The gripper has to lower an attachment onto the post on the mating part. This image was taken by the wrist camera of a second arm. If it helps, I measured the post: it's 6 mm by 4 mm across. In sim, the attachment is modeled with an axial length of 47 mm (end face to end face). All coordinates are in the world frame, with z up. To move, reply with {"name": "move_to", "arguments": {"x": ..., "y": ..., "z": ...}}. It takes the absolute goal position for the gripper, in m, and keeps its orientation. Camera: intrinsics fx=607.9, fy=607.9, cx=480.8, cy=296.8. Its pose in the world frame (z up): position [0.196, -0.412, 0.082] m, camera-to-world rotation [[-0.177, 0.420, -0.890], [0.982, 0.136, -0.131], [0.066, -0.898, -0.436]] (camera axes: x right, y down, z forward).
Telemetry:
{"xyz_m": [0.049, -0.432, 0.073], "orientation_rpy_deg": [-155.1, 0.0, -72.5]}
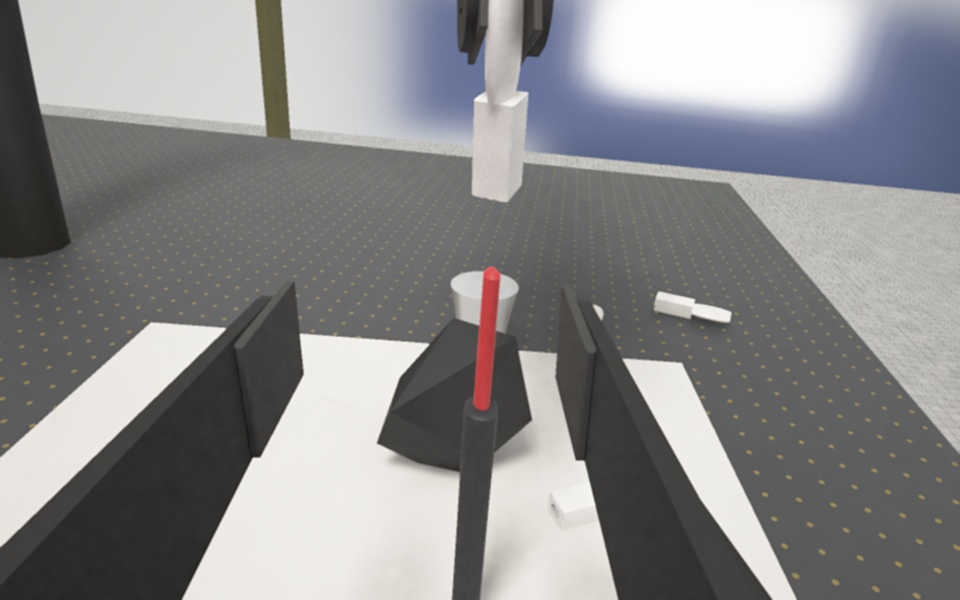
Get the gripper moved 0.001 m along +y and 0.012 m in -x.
{"name": "move_to", "arguments": {"x": 0.037, "y": -0.431, "z": 0.073}}
